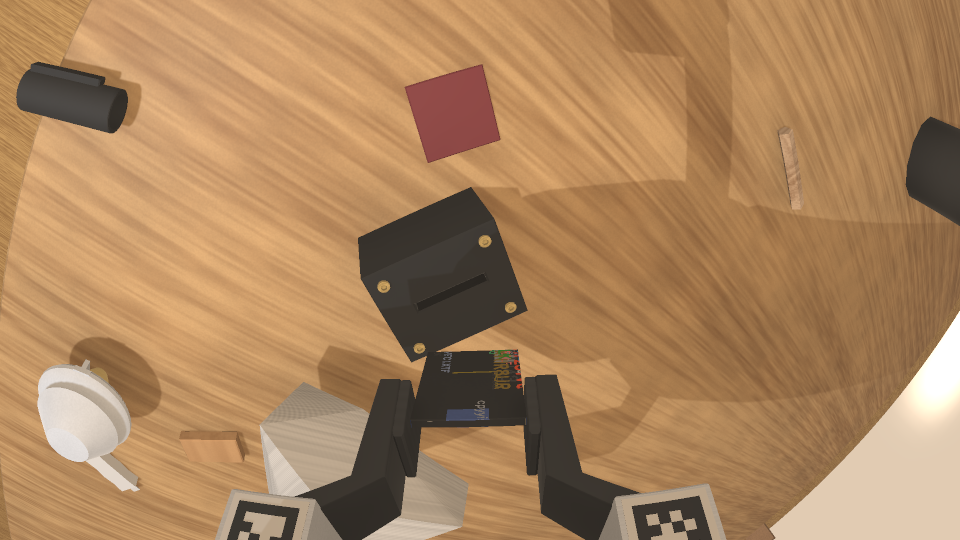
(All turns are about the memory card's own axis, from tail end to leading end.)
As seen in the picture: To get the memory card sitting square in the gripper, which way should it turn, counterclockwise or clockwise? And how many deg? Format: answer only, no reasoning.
0°
